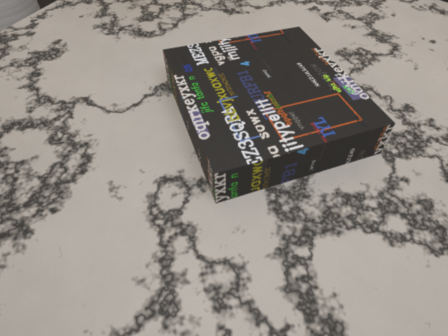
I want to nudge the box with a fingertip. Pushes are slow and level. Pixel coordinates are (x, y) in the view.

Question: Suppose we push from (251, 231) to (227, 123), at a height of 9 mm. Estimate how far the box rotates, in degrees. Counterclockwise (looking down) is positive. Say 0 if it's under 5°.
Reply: -25
